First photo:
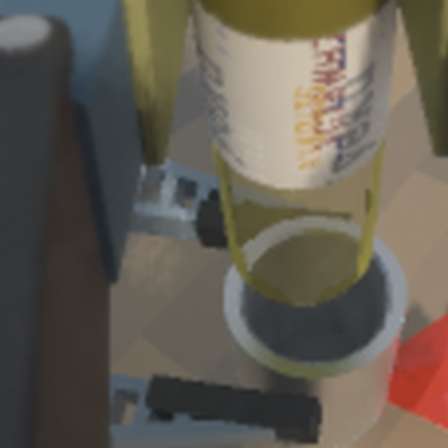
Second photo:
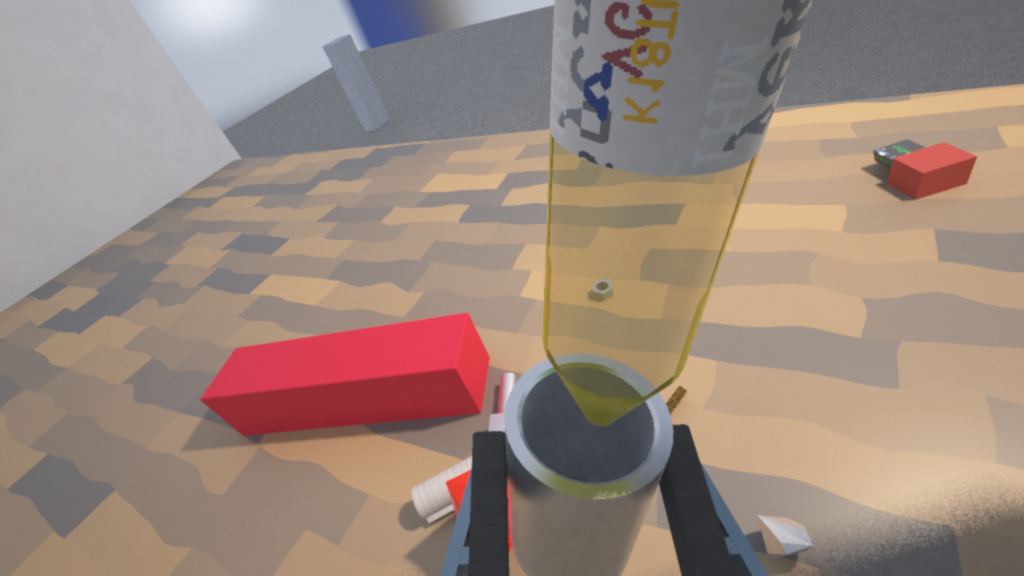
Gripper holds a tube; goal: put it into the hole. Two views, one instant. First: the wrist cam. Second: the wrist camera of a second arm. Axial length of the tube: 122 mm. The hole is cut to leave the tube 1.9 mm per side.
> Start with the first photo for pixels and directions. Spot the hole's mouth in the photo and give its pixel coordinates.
(315, 294)
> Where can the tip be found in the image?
(302, 292)
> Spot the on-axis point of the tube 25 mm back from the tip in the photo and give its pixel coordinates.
(301, 232)
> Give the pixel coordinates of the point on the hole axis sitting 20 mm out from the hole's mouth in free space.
(315, 249)
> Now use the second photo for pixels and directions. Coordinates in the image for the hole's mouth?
(587, 416)
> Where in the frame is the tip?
(599, 413)
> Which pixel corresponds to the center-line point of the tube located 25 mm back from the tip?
(615, 329)
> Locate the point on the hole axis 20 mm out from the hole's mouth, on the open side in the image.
(596, 355)
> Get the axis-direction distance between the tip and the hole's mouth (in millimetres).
4
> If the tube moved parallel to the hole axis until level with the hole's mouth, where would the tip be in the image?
(597, 425)
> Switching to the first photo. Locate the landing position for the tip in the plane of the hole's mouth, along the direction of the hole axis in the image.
(302, 301)
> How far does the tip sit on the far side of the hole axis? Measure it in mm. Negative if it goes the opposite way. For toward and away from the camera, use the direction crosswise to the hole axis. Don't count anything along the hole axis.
-1
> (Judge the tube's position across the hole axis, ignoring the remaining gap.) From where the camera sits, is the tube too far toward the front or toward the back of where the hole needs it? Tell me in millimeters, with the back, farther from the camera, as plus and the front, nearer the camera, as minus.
-1 mm
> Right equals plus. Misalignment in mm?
-2 mm
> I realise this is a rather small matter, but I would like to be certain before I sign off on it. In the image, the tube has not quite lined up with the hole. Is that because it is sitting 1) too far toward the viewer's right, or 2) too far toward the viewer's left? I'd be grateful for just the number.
2
